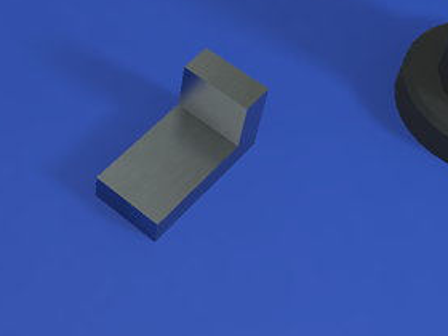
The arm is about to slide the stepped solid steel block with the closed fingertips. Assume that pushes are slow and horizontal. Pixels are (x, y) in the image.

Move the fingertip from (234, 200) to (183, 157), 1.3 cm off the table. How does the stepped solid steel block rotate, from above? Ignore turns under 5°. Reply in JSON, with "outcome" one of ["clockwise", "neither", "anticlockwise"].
{"outcome": "clockwise"}
